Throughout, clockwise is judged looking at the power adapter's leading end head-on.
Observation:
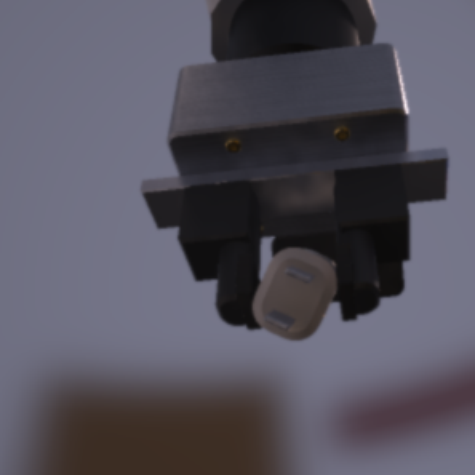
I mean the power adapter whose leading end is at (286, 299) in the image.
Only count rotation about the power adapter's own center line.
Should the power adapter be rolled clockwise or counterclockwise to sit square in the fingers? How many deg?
Counterclockwise, 30°
